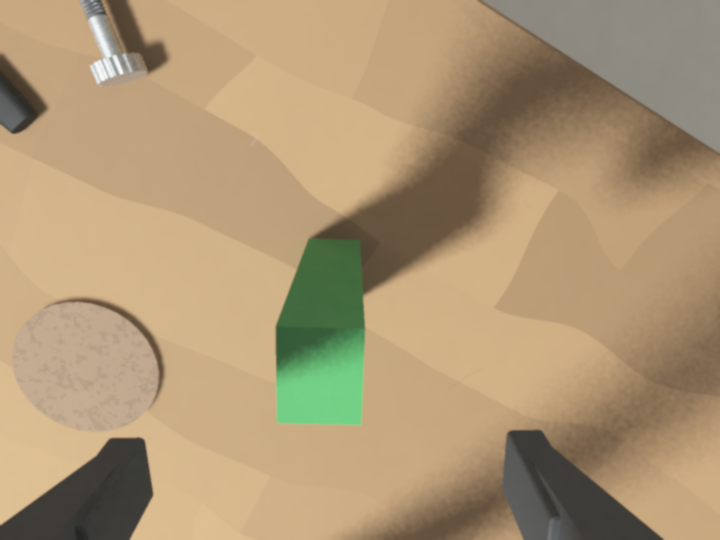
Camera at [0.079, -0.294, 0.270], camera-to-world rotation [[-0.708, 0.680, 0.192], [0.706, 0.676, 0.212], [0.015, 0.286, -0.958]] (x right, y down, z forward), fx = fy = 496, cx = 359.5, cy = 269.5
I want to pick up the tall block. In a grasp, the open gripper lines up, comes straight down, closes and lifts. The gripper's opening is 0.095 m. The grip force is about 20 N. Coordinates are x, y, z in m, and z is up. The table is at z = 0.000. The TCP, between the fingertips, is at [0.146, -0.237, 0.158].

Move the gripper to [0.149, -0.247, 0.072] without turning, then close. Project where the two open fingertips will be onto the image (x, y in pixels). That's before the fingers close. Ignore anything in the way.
[204, 324] and [425, 320]

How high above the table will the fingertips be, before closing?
0.072 m

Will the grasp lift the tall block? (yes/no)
yes

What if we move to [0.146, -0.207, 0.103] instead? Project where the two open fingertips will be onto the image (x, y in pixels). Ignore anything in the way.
[266, 419] and [512, 414]

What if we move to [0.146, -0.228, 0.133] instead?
[201, 430] and [497, 425]

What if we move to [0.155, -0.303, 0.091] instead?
[61, 256] and [317, 252]
